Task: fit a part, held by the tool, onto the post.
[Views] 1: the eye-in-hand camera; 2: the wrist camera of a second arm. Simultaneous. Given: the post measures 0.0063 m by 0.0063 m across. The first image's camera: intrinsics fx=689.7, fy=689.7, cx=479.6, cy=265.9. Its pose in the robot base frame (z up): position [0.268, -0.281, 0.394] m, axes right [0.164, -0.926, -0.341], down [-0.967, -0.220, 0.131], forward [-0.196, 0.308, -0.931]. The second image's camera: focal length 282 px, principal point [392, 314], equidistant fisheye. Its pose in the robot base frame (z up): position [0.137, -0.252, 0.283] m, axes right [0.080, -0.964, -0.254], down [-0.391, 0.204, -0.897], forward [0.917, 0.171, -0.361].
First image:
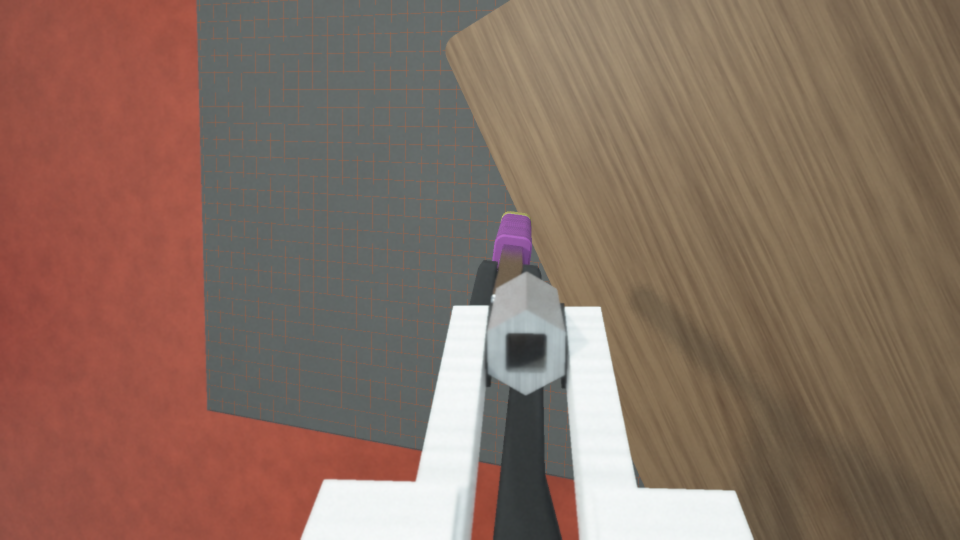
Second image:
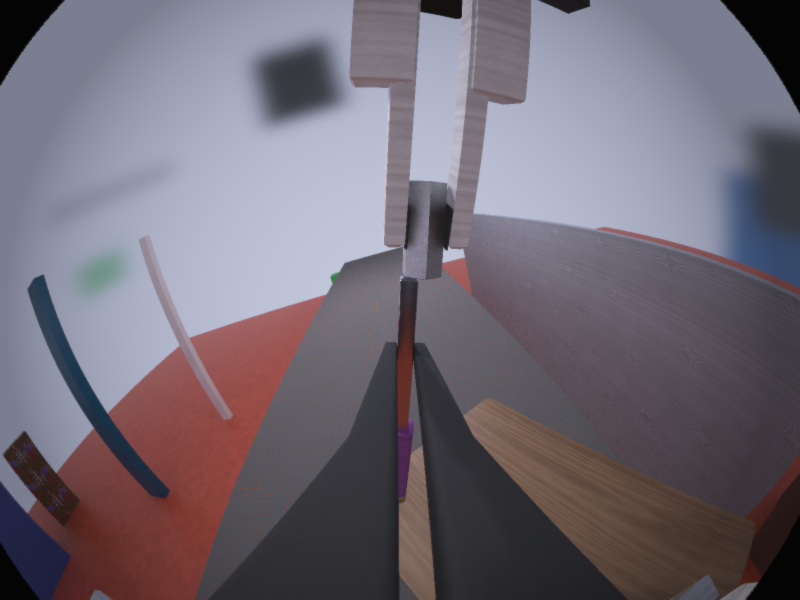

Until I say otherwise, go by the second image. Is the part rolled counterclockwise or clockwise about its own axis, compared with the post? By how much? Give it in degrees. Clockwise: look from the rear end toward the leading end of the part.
counterclockwise, 7°
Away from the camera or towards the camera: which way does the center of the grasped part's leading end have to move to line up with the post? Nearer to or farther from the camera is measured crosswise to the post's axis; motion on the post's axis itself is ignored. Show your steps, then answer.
The second image: leading end at [421, 274], post at [409, 276]
The first image: leading end at [526, 305], post at [504, 312]
Let g be the gap along the axis, d the offset away from the second image's camera, and s the offset to the right in the second image
s ≈ 4.2 mm
In the second image it looks 0.8 mm out along the axis: 0.96 g + 0.27 d - 0.01 s = 0.8
In the first image it looks -2.0 mm out along the axis: 0.25 g - 0.97 d + 0.06 s = -2.0
Solving: g = 0.2 mm, d = 2.4 mm
Final answer: towards
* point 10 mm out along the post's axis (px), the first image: [502, 325]
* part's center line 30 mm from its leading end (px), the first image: [526, 349]
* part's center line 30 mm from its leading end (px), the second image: [425, 188]
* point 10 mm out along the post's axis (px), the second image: [410, 247]
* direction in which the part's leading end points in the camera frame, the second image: [-0.03, 0.92, 0.39]
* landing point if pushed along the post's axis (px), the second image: [421, 275]
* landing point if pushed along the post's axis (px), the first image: [526, 305]
